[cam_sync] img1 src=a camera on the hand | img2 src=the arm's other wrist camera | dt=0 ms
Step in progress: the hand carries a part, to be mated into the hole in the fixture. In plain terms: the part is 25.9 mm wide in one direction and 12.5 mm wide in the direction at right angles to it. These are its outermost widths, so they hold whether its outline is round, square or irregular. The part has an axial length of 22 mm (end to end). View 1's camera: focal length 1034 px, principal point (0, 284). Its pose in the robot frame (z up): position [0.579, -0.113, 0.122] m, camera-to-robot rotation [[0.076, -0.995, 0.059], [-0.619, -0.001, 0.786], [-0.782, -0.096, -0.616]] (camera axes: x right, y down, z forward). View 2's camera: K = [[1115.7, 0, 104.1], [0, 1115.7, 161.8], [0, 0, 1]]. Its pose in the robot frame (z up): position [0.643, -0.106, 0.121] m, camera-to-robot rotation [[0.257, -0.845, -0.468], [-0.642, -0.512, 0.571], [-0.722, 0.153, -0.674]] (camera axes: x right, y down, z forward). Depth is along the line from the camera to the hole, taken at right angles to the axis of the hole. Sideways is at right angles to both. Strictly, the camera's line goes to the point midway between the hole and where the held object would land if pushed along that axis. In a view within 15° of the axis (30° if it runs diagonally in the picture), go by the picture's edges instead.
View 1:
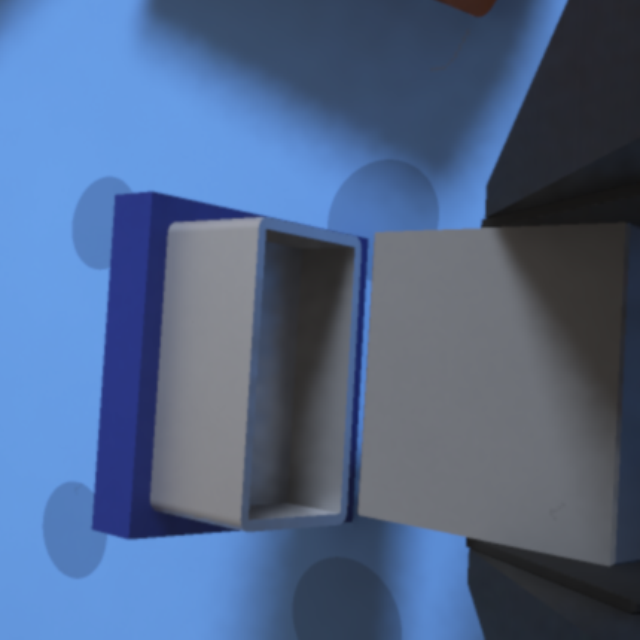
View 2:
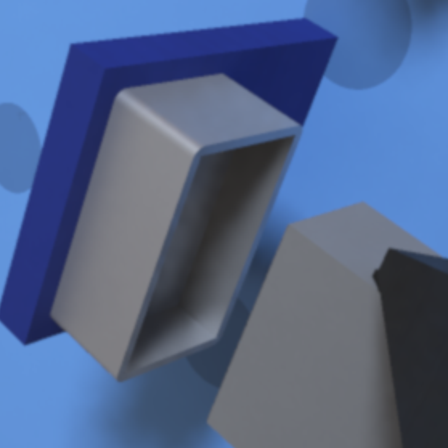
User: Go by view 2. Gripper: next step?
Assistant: Move the part 1.3 mm away from the viewer. Then push it straight in.
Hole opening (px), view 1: (304, 376)
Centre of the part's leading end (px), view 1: (401, 375)
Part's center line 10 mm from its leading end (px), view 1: (506, 383)
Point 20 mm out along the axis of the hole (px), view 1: (494, 392)
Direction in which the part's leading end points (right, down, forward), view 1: [-0.61, -0.01, 0.79]
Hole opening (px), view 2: (209, 255)
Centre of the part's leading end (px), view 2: (282, 312)
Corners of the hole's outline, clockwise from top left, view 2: (201, 156), (295, 134), (215, 338), (124, 374)
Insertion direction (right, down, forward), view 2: [-0.64, -0.51, 0.57]
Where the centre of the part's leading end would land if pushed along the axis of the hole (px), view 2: (206, 251)
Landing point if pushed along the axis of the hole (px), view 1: (299, 367)
